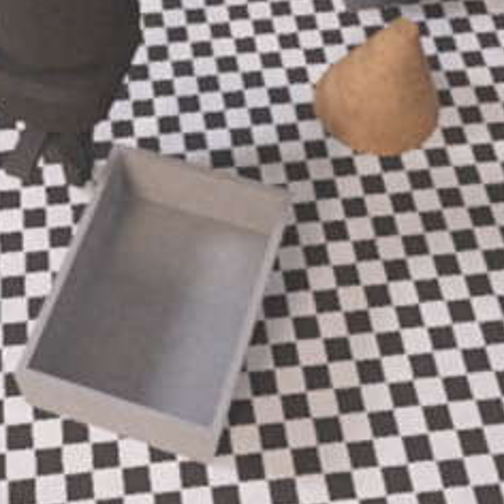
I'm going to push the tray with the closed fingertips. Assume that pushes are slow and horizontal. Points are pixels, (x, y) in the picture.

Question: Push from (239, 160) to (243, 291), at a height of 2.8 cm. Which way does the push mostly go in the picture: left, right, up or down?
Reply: down

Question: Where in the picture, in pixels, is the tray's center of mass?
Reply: (161, 302)

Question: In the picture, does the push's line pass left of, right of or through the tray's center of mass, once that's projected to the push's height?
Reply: Right of it

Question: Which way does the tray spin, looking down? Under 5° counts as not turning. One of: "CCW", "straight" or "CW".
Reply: CW
